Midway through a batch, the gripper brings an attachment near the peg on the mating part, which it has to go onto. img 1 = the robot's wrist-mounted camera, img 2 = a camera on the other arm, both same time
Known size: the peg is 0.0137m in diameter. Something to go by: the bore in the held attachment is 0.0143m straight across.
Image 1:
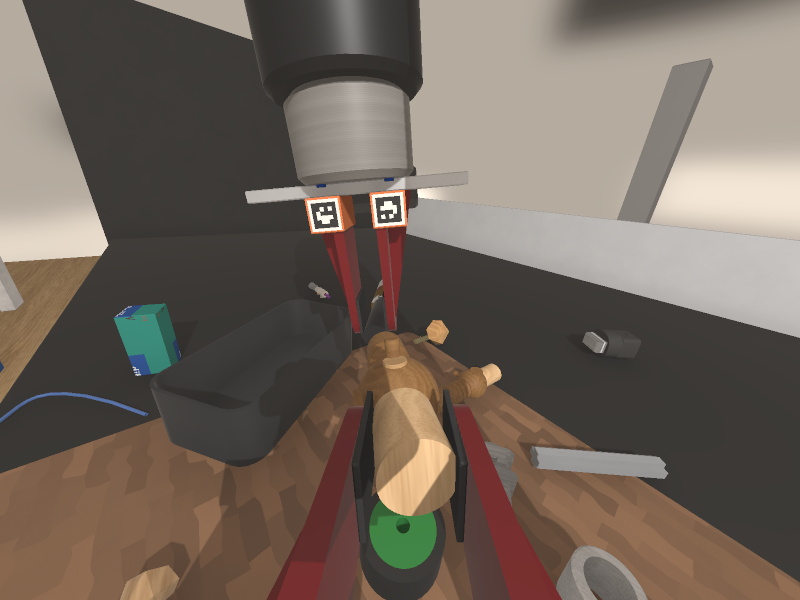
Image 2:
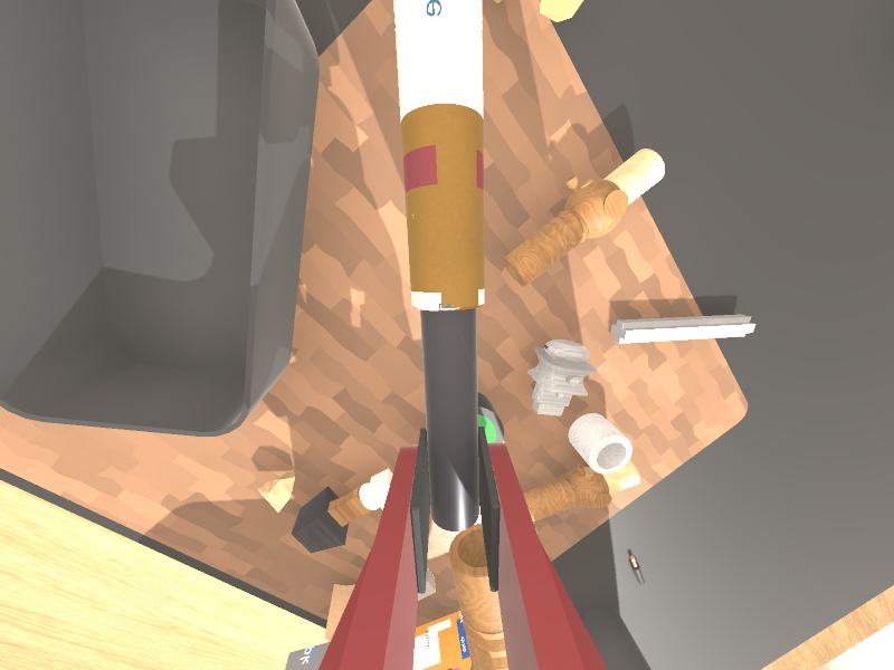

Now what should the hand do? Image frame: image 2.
Swing the attachment's rear end 9.6° left and 6.6° away from the camera, pivoting on its leading end. Shift the attachment 7 mm left and 2 mm toward the camera. Then guide it straight on.
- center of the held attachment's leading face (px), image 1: [385, 348]
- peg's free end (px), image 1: [374, 336]
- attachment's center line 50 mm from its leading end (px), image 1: [396, 393]
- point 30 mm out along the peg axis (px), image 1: [367, 361]
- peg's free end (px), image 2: [455, 511]
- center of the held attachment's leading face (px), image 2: [481, 546]
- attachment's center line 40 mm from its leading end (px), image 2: [504, 663]
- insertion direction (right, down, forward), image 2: [-0.03, -0.98, -0.22]
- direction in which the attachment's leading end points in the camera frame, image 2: [-0.19, -0.98, -0.09]
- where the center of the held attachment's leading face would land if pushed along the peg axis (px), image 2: [480, 505]
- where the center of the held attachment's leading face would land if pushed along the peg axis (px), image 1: [386, 337]

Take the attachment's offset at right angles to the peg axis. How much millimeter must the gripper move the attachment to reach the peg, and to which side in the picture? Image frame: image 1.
8 mm to the left

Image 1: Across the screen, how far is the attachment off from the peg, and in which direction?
8 mm to the right
